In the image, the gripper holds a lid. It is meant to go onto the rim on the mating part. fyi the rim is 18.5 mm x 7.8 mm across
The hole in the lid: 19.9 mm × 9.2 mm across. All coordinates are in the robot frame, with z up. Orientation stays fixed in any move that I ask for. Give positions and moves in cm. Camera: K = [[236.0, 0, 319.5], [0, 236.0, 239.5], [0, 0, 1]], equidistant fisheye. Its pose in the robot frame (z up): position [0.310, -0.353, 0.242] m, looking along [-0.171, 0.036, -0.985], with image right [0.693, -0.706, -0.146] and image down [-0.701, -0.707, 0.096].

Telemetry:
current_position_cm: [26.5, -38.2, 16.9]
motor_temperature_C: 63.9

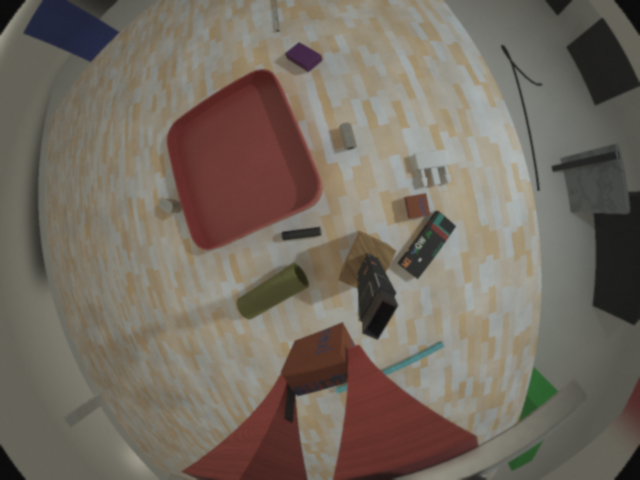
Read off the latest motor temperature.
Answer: 63.9 C
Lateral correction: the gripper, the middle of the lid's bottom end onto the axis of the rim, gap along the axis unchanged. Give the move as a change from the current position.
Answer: [2.3, -1.0, 0.0]
